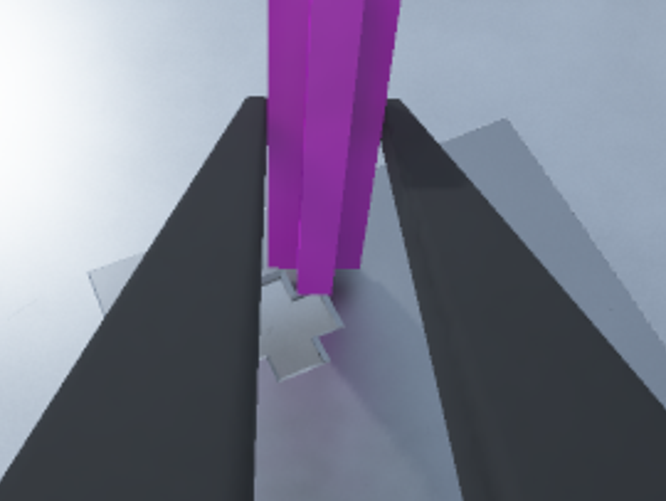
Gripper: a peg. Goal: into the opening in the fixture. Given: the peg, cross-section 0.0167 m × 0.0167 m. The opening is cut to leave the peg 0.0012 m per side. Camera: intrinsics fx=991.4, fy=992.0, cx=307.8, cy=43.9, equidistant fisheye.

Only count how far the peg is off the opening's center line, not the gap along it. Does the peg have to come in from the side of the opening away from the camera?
Yes
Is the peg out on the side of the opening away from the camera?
Yes
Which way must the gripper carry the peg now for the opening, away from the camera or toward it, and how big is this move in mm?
Toward the camera, 12 mm.
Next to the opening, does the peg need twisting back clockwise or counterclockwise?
counterclockwise
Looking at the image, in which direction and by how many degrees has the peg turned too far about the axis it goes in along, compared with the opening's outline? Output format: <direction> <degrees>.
clockwise 24
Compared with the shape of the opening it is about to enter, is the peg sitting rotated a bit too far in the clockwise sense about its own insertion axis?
Yes
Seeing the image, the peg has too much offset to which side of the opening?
The right
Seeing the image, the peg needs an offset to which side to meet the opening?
The left
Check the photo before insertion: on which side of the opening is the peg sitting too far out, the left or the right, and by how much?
The right, 5 mm
